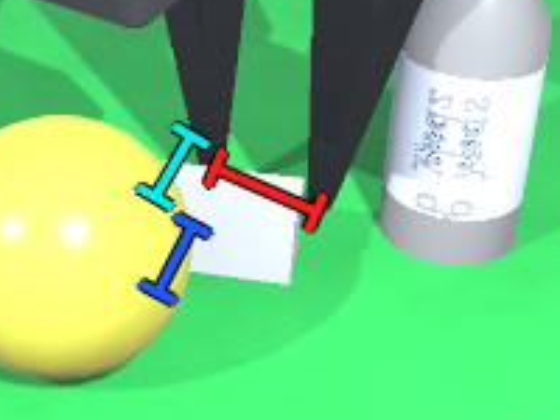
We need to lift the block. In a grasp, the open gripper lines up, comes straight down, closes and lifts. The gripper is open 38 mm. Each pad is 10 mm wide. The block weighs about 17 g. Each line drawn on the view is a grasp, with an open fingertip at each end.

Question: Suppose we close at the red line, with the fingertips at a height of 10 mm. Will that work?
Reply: No.
